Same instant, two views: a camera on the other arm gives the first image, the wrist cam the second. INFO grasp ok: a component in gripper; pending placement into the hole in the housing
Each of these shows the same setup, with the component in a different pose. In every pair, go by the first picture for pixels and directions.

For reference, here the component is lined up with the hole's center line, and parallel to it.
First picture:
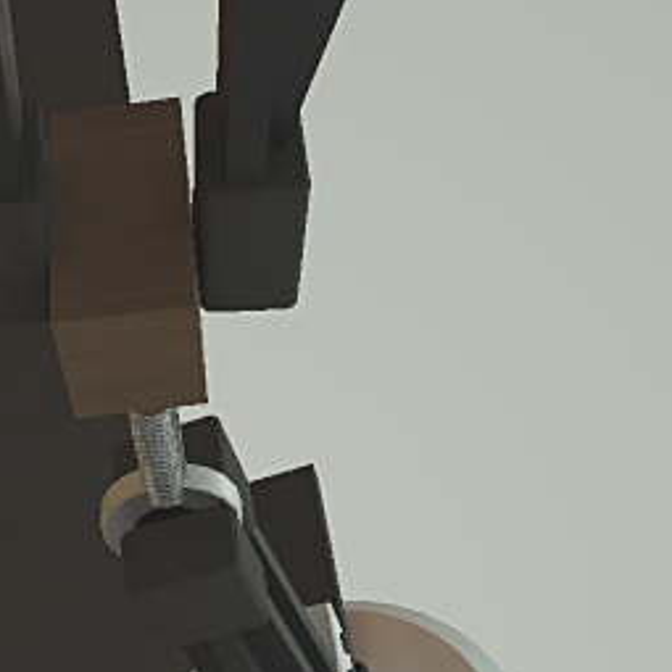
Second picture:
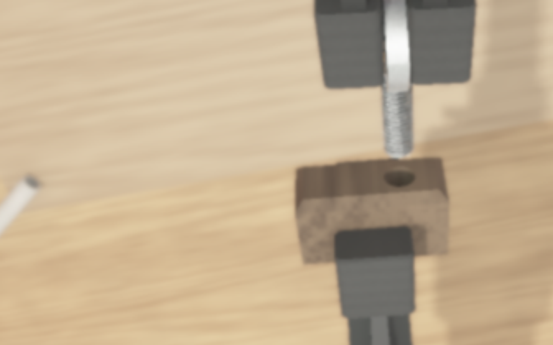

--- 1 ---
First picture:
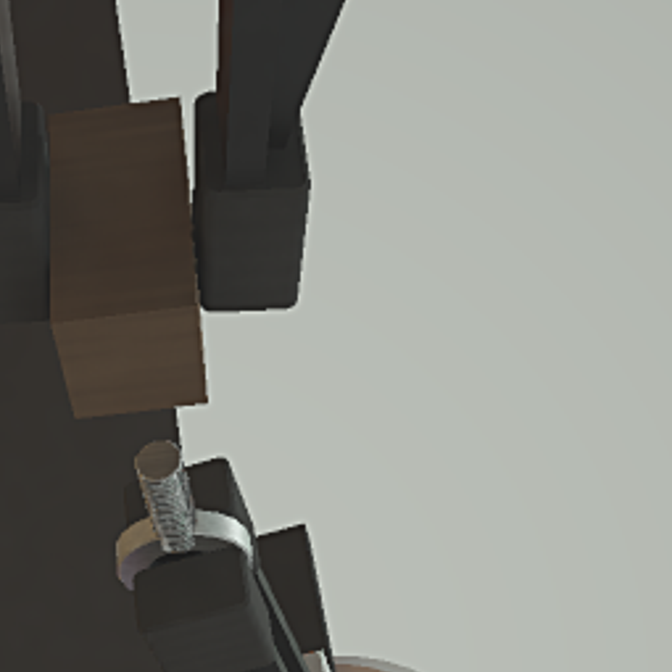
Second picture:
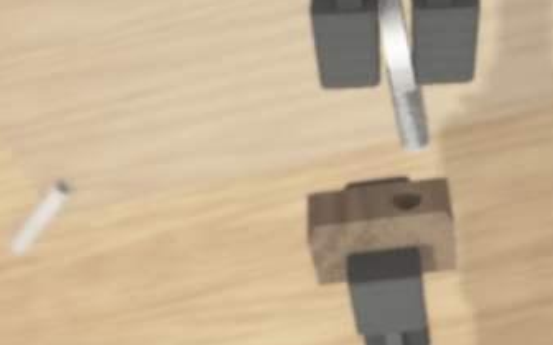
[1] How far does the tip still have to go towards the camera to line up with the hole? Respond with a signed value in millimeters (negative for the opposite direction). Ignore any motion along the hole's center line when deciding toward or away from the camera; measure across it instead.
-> -2.9

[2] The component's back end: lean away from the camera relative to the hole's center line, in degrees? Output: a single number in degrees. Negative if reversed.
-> +4
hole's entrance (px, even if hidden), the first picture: [143, 357]

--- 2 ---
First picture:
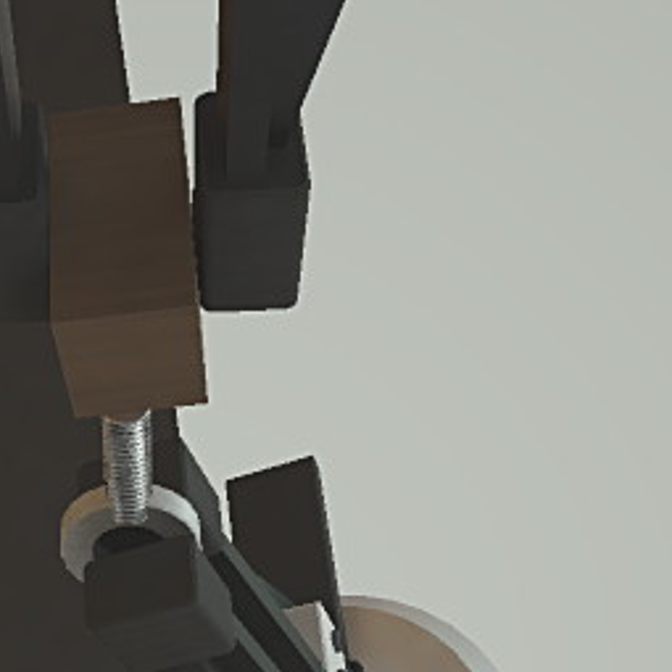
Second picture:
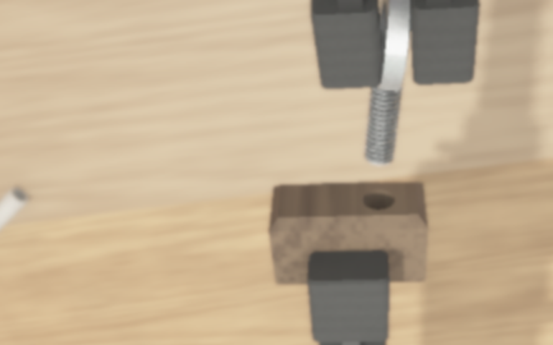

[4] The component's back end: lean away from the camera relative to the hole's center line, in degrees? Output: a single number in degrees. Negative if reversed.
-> -6
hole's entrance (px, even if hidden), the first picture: [143, 357]

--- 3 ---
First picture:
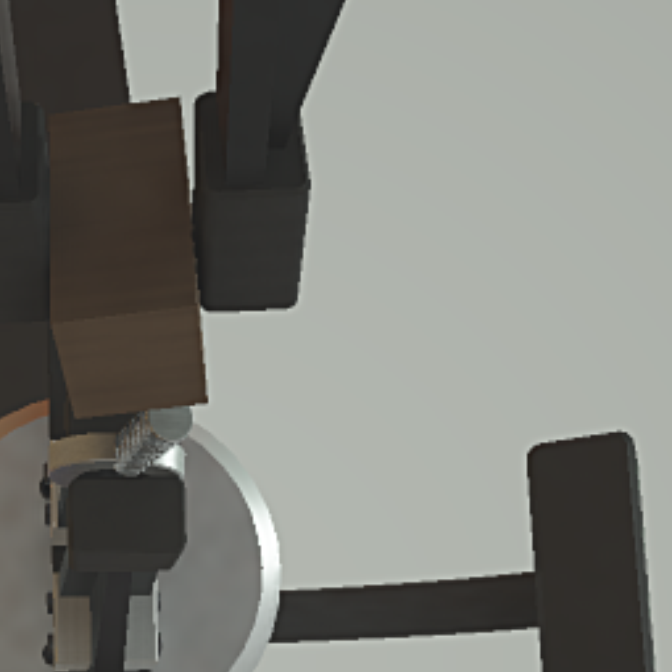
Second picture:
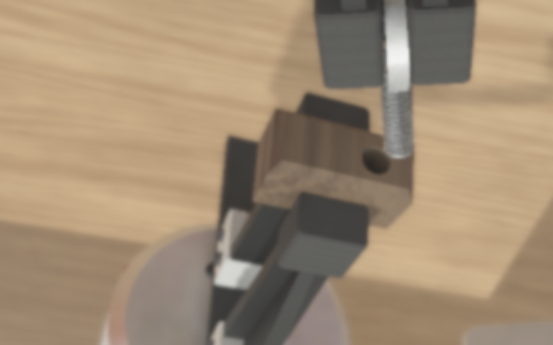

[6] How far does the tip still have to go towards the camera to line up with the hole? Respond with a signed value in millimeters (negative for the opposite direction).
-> -1.2

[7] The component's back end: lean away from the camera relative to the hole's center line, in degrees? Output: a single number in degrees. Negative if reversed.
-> +27
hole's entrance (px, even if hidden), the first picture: [143, 357]
